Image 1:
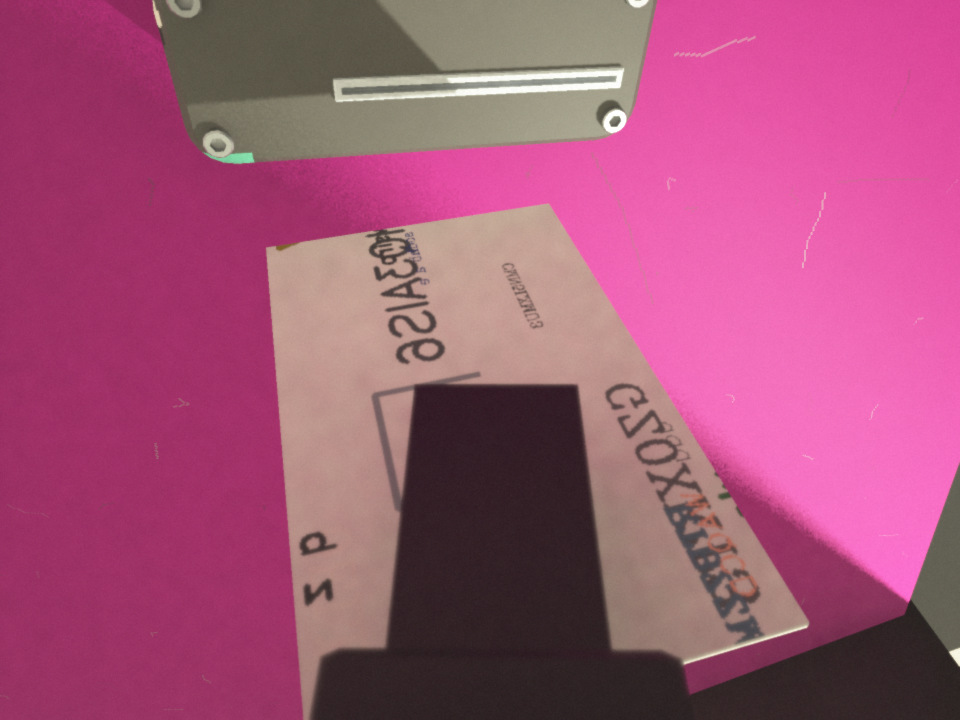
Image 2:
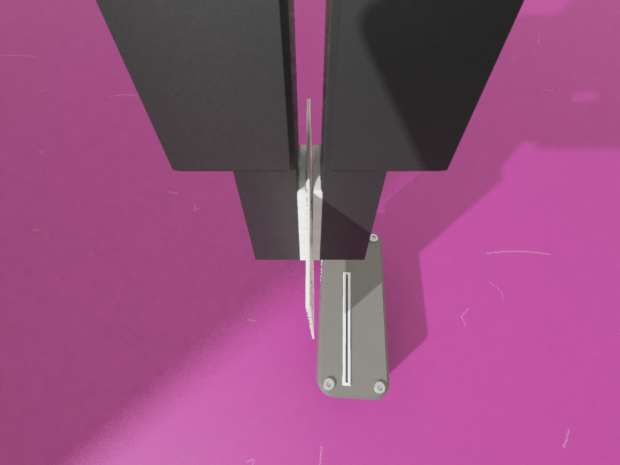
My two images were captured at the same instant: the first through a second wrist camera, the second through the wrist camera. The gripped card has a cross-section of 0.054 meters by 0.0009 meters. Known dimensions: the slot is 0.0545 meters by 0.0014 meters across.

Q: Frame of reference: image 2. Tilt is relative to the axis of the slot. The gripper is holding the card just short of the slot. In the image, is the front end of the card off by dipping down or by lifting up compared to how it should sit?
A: up

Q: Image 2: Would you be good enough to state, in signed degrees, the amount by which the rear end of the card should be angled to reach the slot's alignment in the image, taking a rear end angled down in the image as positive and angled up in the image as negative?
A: -2°

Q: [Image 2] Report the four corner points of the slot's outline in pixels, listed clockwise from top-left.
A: [345, 275], [348, 276], [348, 380], [345, 380]

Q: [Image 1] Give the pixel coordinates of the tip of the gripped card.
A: [412, 226]

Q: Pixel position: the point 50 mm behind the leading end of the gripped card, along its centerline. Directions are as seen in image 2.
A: [311, 244]

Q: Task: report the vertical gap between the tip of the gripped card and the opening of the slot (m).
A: 0.0175 m

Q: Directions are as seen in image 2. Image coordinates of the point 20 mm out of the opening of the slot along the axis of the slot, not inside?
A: [351, 317]

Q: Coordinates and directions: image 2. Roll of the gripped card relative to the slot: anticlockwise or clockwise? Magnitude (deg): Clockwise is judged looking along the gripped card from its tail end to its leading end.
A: anticlockwise, 3°

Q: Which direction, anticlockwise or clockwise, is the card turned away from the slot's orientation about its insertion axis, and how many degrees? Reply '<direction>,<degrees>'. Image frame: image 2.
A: anticlockwise,3

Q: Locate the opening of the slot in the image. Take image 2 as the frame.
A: [346, 324]

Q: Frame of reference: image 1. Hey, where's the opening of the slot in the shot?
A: [484, 84]

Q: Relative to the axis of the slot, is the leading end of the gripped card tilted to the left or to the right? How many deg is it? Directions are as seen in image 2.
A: right, 1°

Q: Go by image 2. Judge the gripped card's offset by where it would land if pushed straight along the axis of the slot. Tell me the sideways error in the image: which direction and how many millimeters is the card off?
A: Left, 17.8 mm

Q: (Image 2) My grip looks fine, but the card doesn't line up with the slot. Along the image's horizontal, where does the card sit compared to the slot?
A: To the left of it.

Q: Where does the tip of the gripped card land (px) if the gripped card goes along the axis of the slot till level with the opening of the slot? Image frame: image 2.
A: [312, 289]

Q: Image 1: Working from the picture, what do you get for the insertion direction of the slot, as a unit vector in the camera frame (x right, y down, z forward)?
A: [-0.23, -0.68, 0.70]

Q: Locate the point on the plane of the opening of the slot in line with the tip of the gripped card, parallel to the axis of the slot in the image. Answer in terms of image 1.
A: [399, 180]

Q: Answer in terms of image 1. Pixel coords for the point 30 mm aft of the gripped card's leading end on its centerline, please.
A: [449, 331]

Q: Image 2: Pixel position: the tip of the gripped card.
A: [313, 280]

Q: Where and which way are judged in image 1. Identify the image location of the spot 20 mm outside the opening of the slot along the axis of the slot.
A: [512, 130]

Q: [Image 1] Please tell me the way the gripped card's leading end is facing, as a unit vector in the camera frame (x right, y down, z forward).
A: [-0.26, -0.69, 0.67]

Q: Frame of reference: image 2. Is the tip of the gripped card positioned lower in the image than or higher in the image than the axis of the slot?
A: higher

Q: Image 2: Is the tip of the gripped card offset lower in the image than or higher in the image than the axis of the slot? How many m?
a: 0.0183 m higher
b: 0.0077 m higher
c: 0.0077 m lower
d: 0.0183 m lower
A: a

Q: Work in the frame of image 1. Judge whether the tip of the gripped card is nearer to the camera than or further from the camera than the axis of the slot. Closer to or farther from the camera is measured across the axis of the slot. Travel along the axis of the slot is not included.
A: further

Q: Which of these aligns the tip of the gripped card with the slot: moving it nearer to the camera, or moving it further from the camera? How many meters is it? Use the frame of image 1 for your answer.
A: nearer, 0.0110 m

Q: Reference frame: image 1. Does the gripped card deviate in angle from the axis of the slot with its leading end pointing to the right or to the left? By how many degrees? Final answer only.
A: left, 1°
